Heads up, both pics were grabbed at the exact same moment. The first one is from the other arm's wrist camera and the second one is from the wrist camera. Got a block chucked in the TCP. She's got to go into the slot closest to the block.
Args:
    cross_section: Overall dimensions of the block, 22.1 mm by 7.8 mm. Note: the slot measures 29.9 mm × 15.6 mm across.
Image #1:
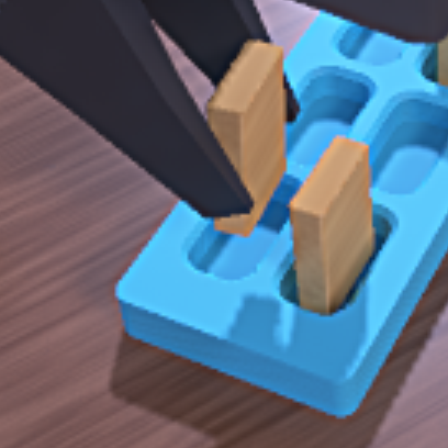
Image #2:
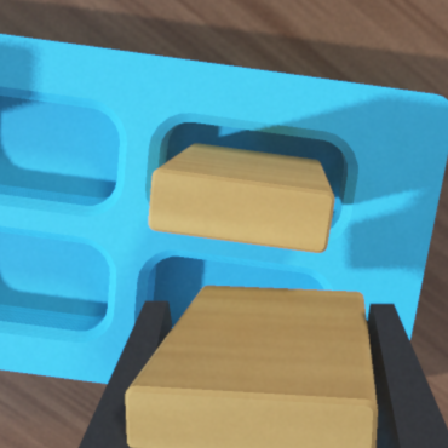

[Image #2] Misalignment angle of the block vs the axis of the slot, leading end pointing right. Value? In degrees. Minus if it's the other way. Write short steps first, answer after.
Leading end at (281, 314)
30 mm back along its center line: (251, 422)
If it were straight, that would be at (279, 432)
The difference has a component of 28.6 px left
At about 11.01 px/mm, that's 28.6 / 11.01 = 2.6 mm
Its tail end leans asin(2.6 / 30) = 5° that way, so its leading end points right
Final answer: 5

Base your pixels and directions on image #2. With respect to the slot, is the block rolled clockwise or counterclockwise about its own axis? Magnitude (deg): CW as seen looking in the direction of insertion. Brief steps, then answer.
Across its leading end, its midline runs from (204, 311) to (360, 318)
Matched to the slot, that would run from (205, 302) to (359, 327)
So it's rolled about 7° counterclockwise
Final answer: Counterclockwise, 7 degrees

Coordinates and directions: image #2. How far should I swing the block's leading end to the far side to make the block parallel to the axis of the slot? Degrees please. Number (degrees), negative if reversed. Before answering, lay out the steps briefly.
If it were straight, the block would be seen about 21° from end-on
It's seen about 20° from end-on
Its tail end leans 21 - 20 = 1° to the near side, so its leading end points to the far side
Final answer: -1

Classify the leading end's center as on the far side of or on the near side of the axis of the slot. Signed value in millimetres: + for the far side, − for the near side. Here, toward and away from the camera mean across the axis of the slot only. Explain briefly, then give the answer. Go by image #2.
Image #2: leading end at (281, 314), slot at (234, 311)
Image #1: leading end at (250, 199), slot at (244, 221)
Let g be the gap along the axis, d the offset away from image #2's camera, and s the offset to the right in image #2
s ≈ 7.0 mm
In image #2 it looks -1.0 mm out along the axis: 0.36 g + 0.93 d - 0.09 s = -1.0
In image #1 it looks 4.4 mm out along the axis: 0.67 g + 0.41 d - 0.61 s = 4.4
Solving: g = 17.3 mm, d = -7.1 mm
Final answer: -7.1
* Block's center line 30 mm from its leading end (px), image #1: (245, 84)
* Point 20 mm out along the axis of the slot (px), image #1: (235, 157)
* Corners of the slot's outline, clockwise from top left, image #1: (245, 165), (307, 186), (242, 282), (178, 258)
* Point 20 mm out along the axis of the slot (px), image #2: (222, 364)
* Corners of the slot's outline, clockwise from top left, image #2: (148, 254), (331, 279), (316, 366), (140, 343)
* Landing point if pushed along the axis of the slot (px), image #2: (282, 276)
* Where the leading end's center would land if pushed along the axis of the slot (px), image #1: (258, 254)

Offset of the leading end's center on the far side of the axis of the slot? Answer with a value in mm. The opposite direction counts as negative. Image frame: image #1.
-9.8

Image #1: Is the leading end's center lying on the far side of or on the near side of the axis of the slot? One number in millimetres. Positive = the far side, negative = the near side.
-9.8

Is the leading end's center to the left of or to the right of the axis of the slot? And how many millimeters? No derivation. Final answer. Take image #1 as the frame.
Right, 2.0 mm
